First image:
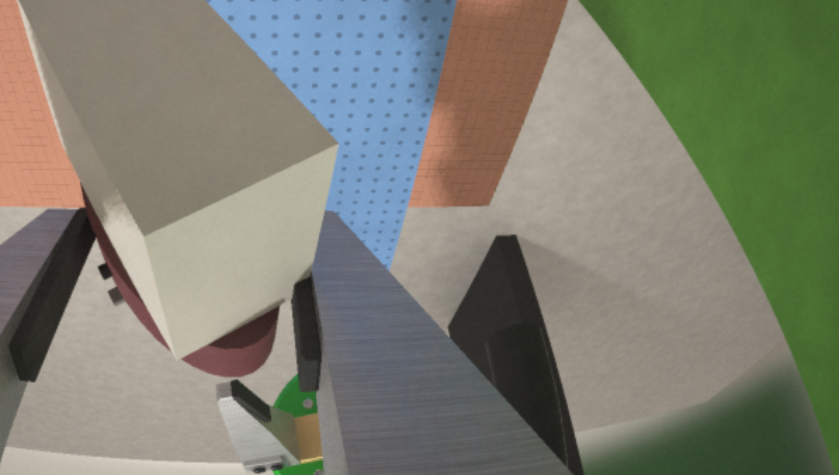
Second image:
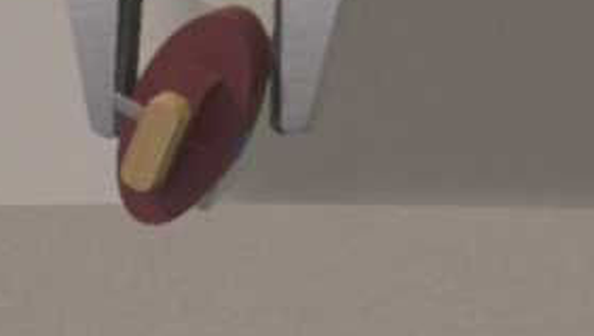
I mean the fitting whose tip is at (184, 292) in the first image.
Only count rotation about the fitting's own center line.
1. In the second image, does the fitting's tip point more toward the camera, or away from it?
Toward
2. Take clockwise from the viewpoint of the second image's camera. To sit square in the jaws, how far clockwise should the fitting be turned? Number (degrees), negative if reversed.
-31
